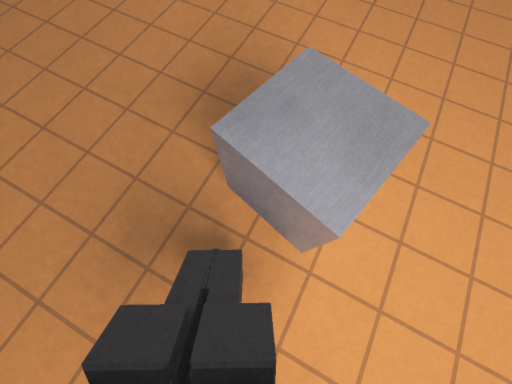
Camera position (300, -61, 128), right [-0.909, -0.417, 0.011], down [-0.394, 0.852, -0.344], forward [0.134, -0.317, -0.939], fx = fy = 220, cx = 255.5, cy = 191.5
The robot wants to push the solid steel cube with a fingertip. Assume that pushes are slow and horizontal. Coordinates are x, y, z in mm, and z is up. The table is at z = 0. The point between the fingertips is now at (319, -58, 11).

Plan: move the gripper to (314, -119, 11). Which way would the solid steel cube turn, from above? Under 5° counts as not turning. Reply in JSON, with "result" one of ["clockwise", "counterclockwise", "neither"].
{"result": "clockwise"}

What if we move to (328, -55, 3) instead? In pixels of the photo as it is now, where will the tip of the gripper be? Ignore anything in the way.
(202, 260)

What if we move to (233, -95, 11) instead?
(400, 267)
